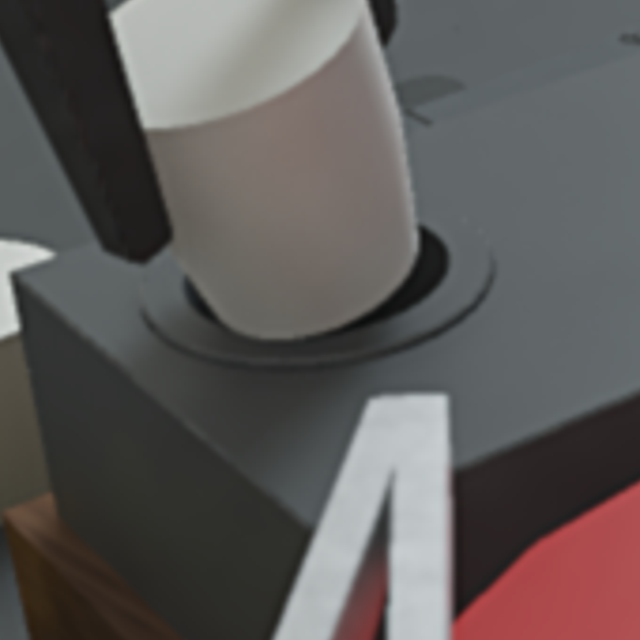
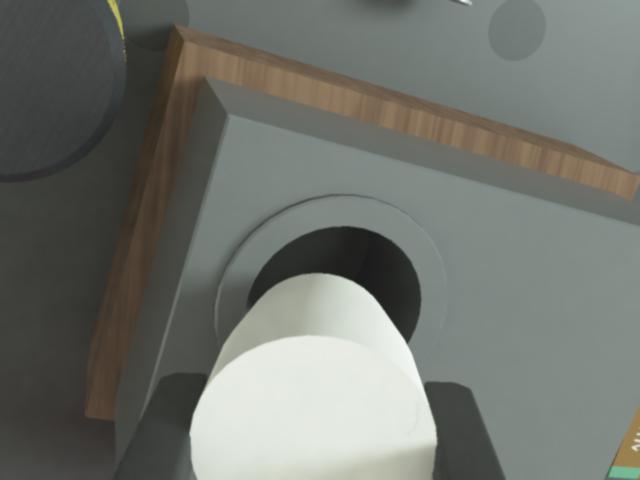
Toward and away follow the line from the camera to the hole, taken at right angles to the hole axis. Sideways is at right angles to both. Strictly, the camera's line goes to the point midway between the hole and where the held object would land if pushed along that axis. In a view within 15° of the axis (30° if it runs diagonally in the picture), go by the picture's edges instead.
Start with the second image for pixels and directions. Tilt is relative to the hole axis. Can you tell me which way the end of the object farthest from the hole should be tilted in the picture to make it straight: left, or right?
Right
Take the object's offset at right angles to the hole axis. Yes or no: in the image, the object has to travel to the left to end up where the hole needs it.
No
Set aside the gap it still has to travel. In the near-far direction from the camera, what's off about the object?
It's too far from the camera.
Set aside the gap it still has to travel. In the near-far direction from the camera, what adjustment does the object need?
Move it nearer the camera.
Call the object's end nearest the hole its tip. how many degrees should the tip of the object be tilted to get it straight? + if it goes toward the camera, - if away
+9°
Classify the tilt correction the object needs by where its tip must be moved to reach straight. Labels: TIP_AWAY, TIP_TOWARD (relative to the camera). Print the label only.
TIP_TOWARD
